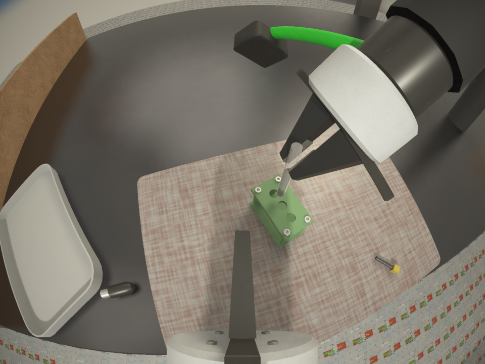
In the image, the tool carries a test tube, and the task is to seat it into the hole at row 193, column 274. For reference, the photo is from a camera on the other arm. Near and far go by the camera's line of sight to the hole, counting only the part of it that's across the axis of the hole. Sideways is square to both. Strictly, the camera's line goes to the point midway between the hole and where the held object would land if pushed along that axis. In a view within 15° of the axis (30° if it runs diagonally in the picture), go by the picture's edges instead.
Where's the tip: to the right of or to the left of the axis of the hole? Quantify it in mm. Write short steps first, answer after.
Tip at [280, 193], hole at [274, 193]
Gap along the axis ≈ 10.2 mm
Pushed straight in, it lands at [278, 198]
Its miss has a component of 6.0 px to the right
Scale that way ≈ 0.97 px/mm
Offset = 6.0 / 0.97 = 6.2 mm
So: 6.2 mm right
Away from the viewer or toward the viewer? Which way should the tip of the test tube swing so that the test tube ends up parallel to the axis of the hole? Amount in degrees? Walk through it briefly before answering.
Tip at [280, 193]
50 mm back along its center line: [289, 167]
If it were straight, that would be at [290, 166]
The difference has a component of 1.5 px toward the viewer
At about 1.03 px/mm, that's 1.5 / 1.03 = 1.5 mm
Its back end leans asin(1.5 / 50) = 2° that way, so its tip points away from the viewer
So: 2° toward
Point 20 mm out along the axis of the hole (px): [276, 184]
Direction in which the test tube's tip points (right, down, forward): [0.00, 0.46, 0.89]
